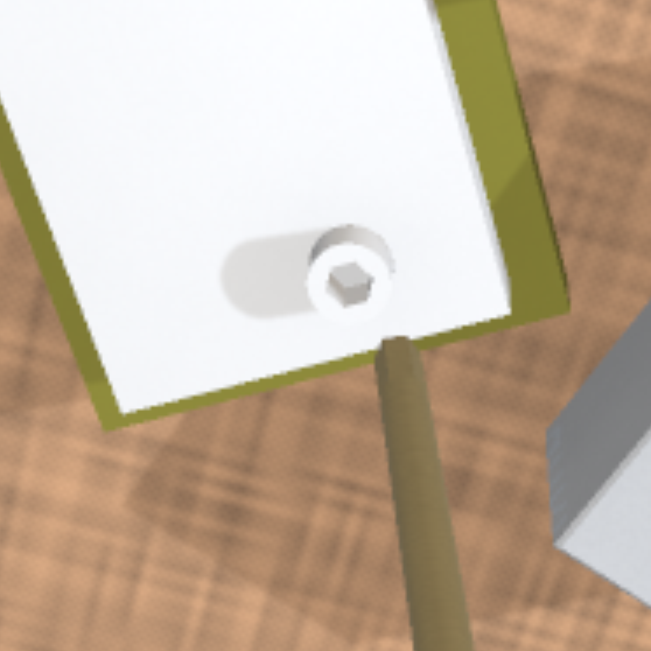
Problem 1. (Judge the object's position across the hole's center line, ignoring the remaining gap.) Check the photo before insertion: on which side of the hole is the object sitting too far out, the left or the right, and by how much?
The right, 5 mm
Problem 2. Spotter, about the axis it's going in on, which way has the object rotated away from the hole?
Clockwise
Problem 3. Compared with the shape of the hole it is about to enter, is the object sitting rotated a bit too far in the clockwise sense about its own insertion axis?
Yes
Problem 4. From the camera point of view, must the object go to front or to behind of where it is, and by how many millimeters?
To behind, 2 mm
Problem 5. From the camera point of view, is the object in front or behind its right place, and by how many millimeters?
In front, 2 mm
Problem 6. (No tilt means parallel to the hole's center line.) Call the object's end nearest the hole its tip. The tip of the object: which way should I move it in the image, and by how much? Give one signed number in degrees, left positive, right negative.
-5°
